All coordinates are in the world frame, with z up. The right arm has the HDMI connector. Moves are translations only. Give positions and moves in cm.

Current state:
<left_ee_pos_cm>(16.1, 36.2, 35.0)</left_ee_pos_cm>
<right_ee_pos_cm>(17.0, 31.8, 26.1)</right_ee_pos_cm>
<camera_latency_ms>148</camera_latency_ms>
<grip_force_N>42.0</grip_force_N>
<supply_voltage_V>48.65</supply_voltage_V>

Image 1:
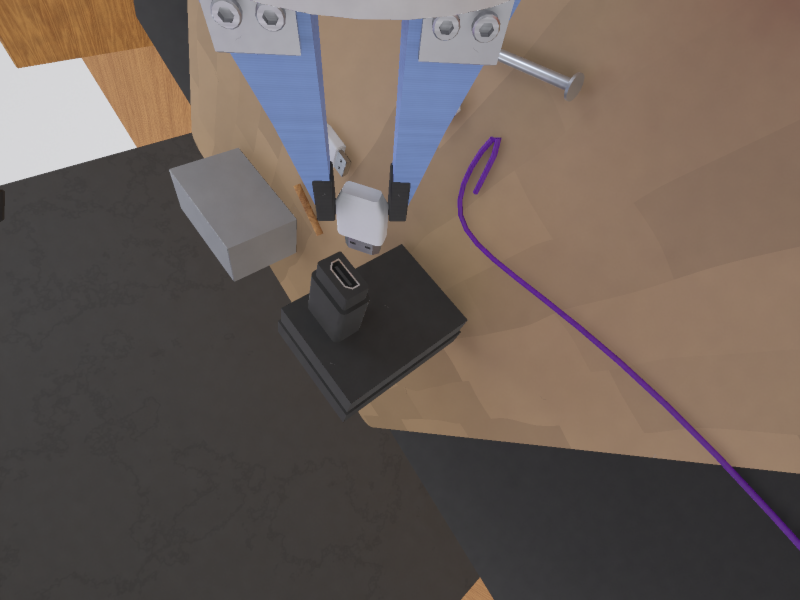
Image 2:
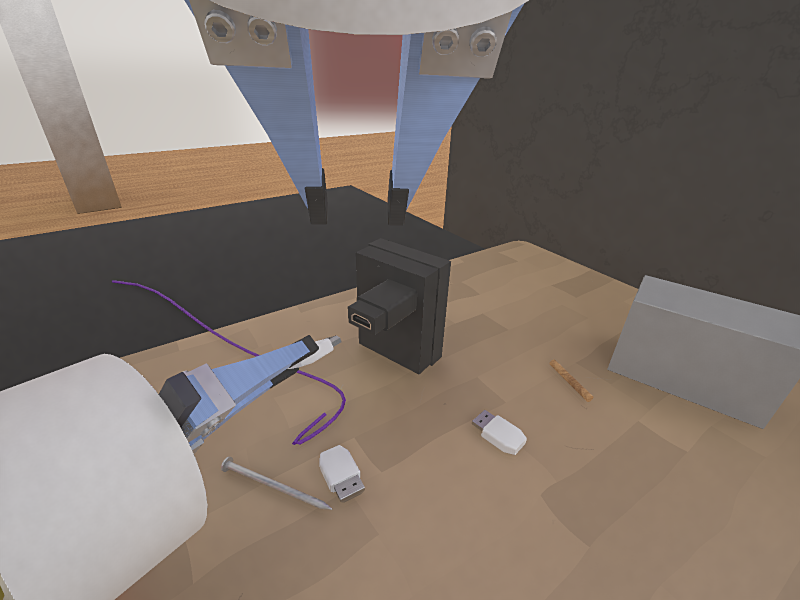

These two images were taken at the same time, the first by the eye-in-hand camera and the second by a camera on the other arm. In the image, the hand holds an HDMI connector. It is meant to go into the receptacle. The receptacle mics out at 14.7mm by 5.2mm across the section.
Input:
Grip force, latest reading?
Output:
42.0 N

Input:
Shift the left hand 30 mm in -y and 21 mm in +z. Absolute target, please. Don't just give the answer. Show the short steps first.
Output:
Now at (16.1, 36.2, 35.0)
Move by (0.0, -3.0, 2.1)
x: 16.1 + 0.0 = 16.1
y: 36.2 - 3.0 = 33.2
z: 35.0 + 2.1 = 37.1
Answer: (16.1, 33.2, 37.1)
